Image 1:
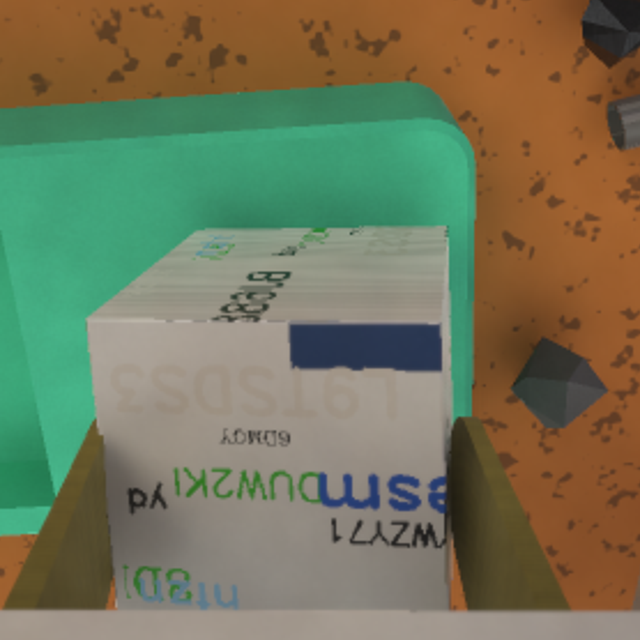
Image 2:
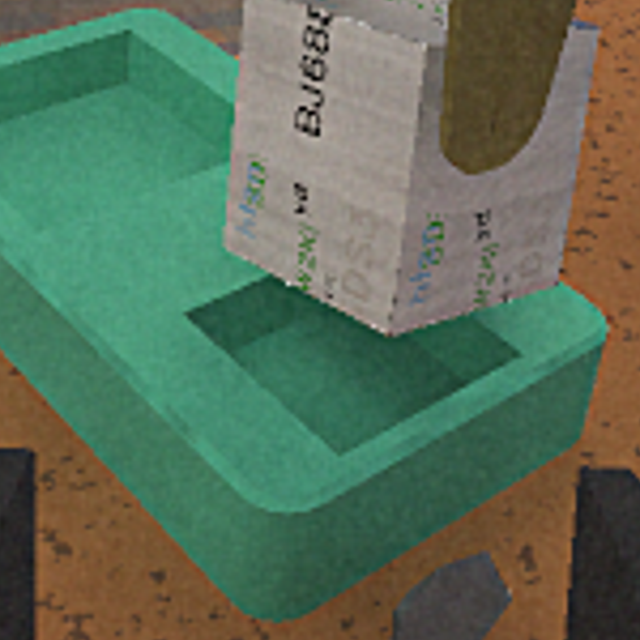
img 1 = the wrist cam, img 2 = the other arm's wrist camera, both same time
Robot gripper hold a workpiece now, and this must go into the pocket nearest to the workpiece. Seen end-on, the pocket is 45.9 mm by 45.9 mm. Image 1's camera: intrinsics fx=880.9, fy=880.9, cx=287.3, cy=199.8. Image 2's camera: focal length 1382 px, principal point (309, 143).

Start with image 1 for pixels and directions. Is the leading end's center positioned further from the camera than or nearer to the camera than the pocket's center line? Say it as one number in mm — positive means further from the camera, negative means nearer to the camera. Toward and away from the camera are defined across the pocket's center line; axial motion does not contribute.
-9

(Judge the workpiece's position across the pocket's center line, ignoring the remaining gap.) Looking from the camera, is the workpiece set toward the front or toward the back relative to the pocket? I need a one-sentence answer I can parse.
It is set toward the front.

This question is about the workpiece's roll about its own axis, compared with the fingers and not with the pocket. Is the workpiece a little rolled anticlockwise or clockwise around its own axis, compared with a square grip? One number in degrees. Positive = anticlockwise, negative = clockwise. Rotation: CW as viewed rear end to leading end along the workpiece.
3.6

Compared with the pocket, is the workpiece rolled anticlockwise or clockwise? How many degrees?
0.6 degrees anticlockwise

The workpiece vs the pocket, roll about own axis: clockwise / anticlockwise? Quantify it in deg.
0.6 degrees anticlockwise

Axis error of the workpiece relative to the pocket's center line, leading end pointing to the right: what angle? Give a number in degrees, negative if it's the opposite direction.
10.5

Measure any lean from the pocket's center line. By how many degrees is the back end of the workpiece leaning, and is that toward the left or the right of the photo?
10.5°, toward the left.

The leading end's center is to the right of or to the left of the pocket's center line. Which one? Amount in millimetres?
1 mm left

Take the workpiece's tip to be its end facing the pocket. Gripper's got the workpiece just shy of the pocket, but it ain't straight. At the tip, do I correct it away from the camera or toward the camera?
Toward

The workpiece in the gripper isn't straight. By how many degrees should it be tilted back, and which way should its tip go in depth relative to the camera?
11.4°, tip toward the camera
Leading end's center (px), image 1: (325, 347)
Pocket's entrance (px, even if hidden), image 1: (332, 358)
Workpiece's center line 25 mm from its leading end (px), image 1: (301, 404)
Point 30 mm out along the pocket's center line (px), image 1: (342, 455)
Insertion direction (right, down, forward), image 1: [-0.01, -0.37, 0.93]
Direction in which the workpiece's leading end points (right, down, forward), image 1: [0.19, -0.20, 0.96]
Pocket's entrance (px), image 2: (352, 333)
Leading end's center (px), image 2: (389, 267)
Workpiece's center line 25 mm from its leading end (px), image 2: (405, 141)
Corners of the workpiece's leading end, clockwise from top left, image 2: (223, 248), (390, 212), (557, 286), (389, 337)
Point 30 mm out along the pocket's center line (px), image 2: (367, 203)
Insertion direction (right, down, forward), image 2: [-0.08, 0.84, 0.53]
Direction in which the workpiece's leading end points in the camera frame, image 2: [-0.10, 0.95, 0.29]
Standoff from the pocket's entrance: 11 mm
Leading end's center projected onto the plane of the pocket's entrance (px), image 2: (383, 312)
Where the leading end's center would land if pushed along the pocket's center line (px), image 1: (323, 317)
